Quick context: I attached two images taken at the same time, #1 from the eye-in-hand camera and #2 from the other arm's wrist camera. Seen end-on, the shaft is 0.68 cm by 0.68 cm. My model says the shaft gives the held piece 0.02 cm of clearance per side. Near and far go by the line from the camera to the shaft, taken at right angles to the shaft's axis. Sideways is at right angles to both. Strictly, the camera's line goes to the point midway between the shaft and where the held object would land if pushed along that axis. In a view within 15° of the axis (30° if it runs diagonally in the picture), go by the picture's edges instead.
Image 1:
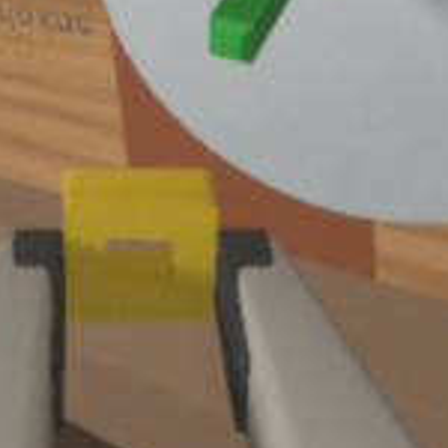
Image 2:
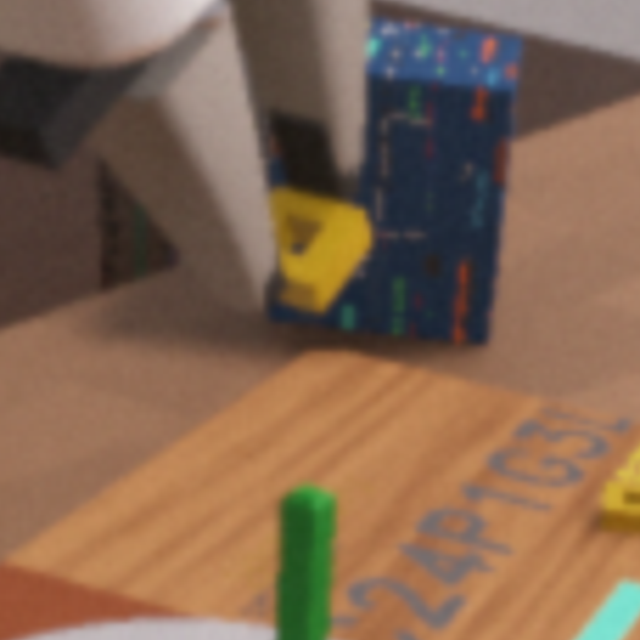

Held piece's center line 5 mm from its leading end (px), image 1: [139, 259]
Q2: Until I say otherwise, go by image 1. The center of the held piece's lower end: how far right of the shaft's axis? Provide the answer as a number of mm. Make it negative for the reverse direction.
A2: 2
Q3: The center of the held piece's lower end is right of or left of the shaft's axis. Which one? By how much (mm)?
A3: 2 mm right
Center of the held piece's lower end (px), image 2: [302, 264]
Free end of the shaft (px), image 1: [227, 44]
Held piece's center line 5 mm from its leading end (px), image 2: [295, 239]
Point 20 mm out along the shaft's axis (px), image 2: [314, 370]
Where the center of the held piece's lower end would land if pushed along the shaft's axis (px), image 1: [238, 59]
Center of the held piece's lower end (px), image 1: [136, 224]
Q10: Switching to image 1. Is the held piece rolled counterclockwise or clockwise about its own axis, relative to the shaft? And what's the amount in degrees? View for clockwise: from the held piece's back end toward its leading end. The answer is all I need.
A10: 0.0 degrees
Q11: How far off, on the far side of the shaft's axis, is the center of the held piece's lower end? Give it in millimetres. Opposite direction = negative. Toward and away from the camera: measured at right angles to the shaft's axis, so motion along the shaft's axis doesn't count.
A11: 1
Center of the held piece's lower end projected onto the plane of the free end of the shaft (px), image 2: [292, 489]
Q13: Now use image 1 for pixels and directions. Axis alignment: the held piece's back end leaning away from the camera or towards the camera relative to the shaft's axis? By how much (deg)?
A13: 11.8 degrees towards
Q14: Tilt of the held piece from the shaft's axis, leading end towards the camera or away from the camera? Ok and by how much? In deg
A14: 11.8 degrees away
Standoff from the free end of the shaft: 37 mm
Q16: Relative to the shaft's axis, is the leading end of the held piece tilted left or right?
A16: Left
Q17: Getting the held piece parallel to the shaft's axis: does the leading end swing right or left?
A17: Right
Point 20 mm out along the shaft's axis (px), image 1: [177, 121]
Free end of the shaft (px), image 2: [309, 489]
